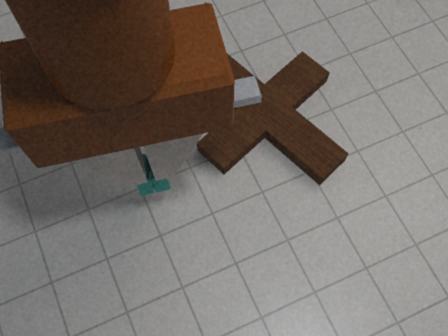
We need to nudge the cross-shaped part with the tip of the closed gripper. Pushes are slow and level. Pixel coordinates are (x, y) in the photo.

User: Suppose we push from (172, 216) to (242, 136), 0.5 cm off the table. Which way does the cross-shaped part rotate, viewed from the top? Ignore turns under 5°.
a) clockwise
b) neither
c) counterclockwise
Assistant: b
